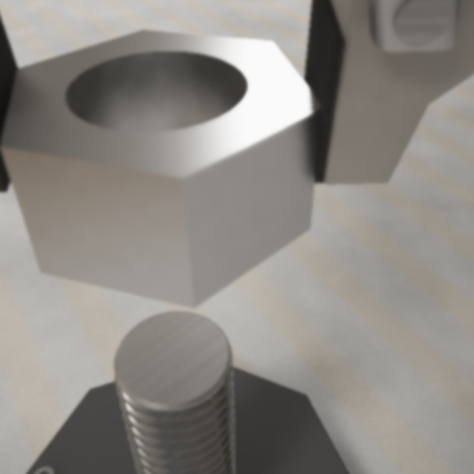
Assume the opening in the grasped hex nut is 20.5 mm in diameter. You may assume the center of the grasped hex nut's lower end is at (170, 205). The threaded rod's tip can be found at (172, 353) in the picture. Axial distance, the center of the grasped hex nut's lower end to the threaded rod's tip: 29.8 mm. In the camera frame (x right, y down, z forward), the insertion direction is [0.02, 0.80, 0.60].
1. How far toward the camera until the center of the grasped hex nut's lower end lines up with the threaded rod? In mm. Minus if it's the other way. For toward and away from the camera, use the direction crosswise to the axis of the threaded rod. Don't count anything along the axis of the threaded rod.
1

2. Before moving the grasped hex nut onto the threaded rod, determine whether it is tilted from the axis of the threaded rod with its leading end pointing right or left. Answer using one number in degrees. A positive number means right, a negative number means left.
0

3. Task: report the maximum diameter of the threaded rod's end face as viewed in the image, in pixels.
112 px

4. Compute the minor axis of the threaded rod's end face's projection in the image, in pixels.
91 px

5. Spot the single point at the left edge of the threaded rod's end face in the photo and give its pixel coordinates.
(116, 362)

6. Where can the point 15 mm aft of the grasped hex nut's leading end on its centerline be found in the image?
(160, 102)

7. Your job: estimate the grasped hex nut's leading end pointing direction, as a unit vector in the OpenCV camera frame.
[0.02, 0.80, 0.60]

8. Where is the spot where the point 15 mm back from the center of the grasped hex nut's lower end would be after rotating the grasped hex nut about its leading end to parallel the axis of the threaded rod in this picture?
(160, 102)

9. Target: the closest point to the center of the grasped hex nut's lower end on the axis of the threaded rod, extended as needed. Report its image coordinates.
(154, 210)

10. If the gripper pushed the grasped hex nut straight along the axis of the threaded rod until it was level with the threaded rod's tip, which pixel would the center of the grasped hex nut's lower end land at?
(186, 348)
